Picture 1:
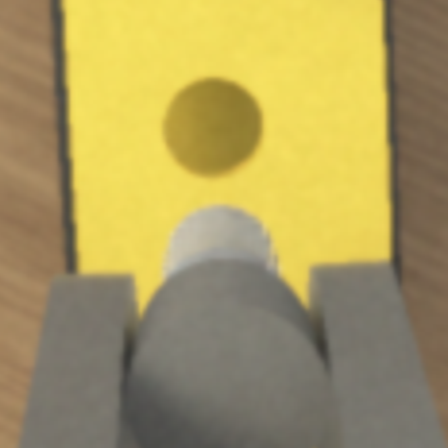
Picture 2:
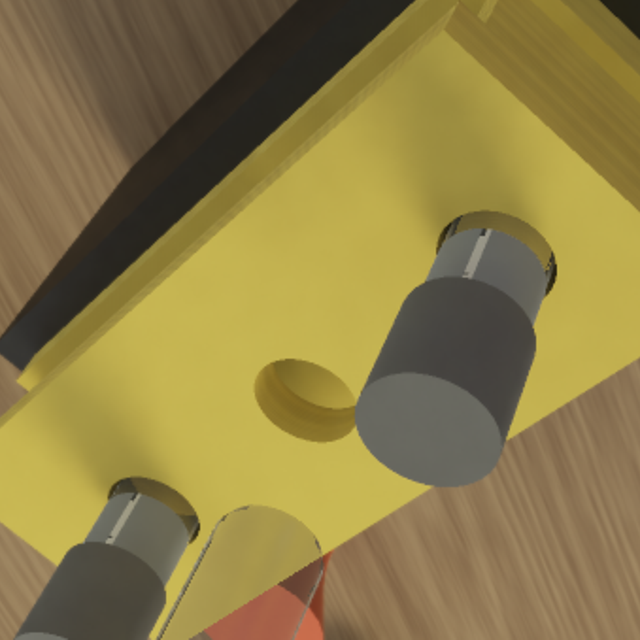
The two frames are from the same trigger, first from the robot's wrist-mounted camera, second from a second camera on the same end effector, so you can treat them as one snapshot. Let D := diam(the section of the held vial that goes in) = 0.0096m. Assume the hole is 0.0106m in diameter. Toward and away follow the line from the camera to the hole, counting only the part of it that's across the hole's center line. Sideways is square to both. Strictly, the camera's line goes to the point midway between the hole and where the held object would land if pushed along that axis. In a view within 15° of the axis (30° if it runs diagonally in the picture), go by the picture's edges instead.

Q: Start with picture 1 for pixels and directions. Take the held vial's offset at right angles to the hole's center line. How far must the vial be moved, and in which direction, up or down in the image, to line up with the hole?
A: 8.7 mm up
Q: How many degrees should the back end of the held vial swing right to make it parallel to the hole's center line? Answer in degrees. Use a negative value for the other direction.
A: 0
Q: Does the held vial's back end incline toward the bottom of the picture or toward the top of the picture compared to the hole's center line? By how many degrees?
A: 0 degrees
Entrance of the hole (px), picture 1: (213, 128)
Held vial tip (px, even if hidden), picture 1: (220, 257)
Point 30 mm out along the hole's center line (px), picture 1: (215, 169)
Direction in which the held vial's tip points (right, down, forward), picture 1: [-0.03, -0.01, 1.00]
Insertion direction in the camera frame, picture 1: [-0.03, 0.00, 1.00]
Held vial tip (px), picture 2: (272, 543)
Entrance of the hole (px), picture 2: (305, 401)
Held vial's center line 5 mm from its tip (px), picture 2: (249, 590)
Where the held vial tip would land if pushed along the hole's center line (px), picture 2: (359, 361)
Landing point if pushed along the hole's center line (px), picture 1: (218, 210)
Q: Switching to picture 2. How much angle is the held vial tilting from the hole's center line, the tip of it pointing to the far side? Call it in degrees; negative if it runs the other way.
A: 0
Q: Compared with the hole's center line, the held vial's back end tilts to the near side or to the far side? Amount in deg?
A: 0 degrees
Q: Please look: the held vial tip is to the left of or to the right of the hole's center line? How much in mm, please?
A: Right, 2.9 mm
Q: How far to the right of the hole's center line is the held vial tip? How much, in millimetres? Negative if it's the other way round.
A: +2.9
